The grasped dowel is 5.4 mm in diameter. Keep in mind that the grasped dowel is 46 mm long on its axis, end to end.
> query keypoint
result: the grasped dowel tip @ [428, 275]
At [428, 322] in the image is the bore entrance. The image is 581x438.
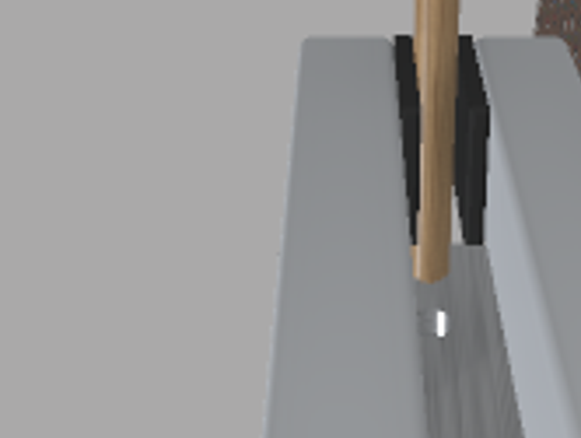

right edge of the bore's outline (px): [452, 323]
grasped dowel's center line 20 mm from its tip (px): [433, 140]
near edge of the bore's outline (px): [428, 336]
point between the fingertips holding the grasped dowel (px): [430, 96]
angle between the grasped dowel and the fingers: 90 deg
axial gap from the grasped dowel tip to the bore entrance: 6 mm
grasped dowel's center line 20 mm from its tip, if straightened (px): [433, 140]
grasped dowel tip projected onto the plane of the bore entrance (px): [427, 311]
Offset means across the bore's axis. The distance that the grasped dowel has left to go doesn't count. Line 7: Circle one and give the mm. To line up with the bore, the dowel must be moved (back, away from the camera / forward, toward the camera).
Forward, toward the camera, 3 mm
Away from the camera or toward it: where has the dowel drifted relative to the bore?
Away from it
